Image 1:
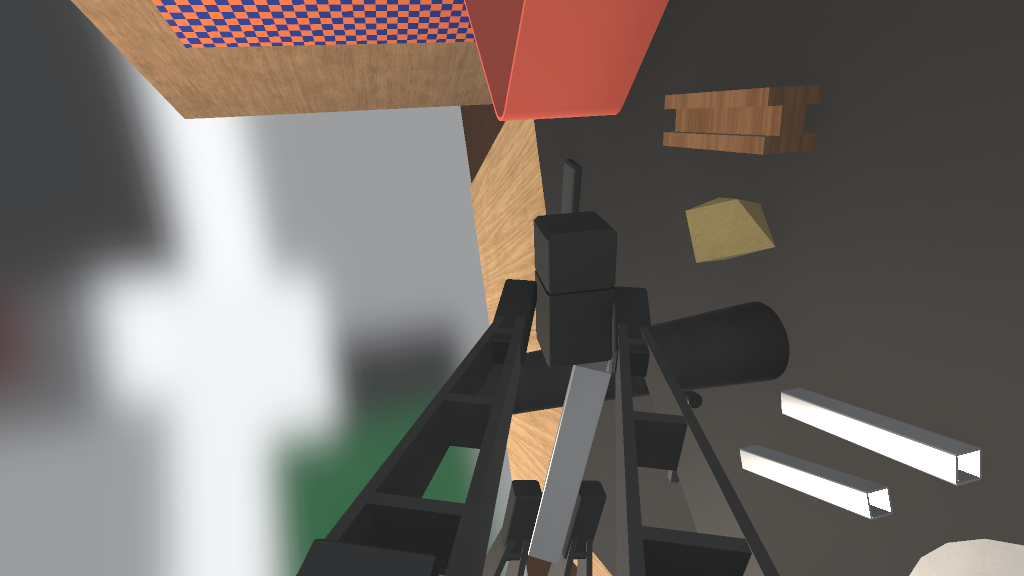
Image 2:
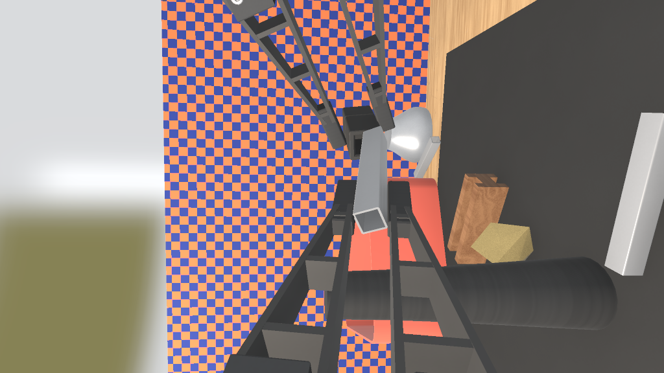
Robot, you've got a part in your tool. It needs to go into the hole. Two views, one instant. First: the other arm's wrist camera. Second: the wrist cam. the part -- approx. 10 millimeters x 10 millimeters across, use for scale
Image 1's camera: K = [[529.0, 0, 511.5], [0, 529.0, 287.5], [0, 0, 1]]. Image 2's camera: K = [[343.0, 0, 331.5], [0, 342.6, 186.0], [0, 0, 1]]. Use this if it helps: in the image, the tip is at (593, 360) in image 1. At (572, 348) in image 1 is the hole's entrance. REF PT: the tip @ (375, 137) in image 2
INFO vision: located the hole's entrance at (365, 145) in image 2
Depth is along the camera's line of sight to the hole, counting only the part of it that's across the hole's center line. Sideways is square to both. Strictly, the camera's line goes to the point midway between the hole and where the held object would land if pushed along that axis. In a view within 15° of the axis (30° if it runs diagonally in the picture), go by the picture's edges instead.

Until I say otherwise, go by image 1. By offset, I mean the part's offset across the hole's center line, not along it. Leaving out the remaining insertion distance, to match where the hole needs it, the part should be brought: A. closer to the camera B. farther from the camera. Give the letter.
B
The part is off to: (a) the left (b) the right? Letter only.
b
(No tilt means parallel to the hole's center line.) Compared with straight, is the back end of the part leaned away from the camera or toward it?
Toward the camera
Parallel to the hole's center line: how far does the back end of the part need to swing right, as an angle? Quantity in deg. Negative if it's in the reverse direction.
11
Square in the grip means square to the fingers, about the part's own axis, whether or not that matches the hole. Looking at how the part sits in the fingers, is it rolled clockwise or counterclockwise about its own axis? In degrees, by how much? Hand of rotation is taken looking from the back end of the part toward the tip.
counterclockwise, 21°
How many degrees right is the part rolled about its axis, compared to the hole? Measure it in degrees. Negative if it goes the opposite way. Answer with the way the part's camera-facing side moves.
-21
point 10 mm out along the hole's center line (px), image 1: (572, 378)
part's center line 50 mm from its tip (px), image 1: (557, 500)
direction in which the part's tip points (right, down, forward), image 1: [0.16, -0.91, -0.38]
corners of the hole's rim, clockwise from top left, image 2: (355, 136), (376, 134), (376, 153), (355, 155)
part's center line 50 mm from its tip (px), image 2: (372, 189)
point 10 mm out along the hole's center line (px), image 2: (369, 153)
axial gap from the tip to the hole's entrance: 2 mm
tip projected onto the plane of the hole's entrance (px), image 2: (374, 135)
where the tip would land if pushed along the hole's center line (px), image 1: (594, 355)
